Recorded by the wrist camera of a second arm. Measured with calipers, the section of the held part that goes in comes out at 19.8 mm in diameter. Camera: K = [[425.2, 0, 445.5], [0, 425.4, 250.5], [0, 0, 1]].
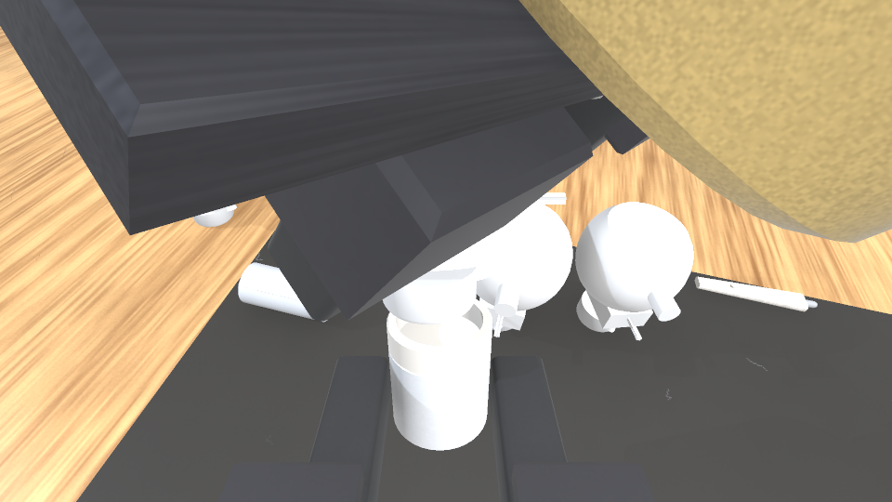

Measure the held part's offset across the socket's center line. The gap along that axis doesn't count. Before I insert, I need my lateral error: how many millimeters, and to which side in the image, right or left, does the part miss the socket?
2.2 mm, left

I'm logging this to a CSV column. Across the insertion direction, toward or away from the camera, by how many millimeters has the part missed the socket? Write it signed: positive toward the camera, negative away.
7.1

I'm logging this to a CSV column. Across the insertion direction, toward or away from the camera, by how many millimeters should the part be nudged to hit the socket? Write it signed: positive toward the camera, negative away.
-7.1
